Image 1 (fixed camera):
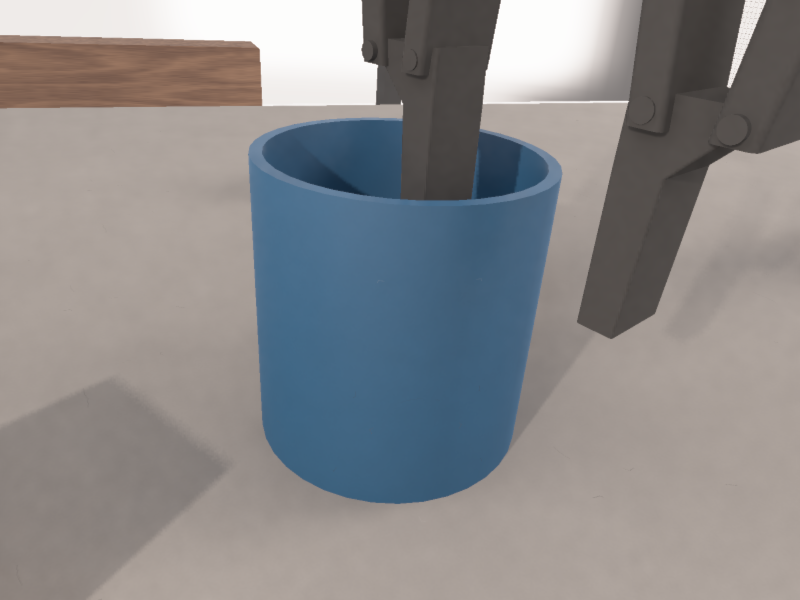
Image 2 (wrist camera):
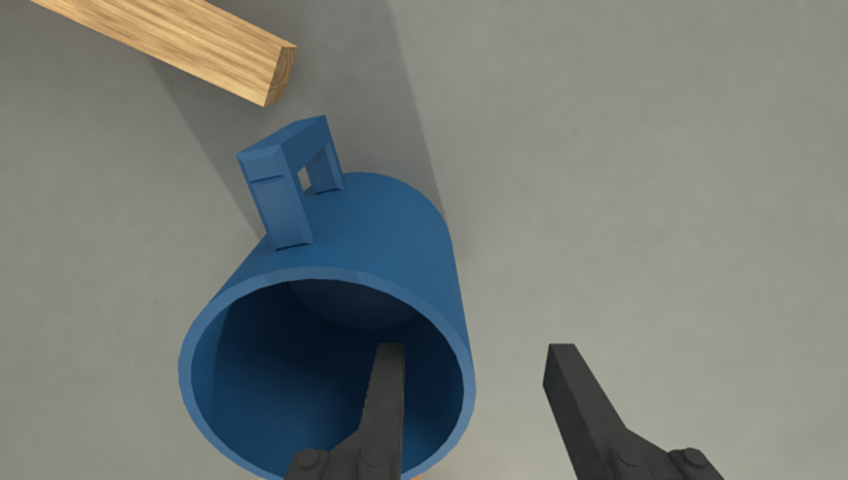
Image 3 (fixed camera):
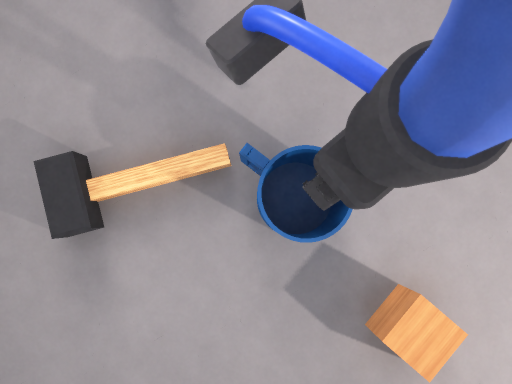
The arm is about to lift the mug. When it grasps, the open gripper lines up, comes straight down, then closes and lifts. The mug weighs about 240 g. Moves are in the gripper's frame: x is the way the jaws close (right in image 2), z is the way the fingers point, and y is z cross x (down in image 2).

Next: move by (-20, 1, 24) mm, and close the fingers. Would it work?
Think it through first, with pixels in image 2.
Open fingertips: (354, 324) and (476, 324)
Their height above the table: 48 mm
Way in: clear.
The fingers overlap it by 41 mm from their tips.
Width at the pads: 6 mm
Once gripped, the pads press on it about 10° from head-on.
Weight: about 240 g
Center of mass: (350, 287), 43 mm horizontally from the middle of where it's gripped
The pads can hold that.
Answer: Yes.
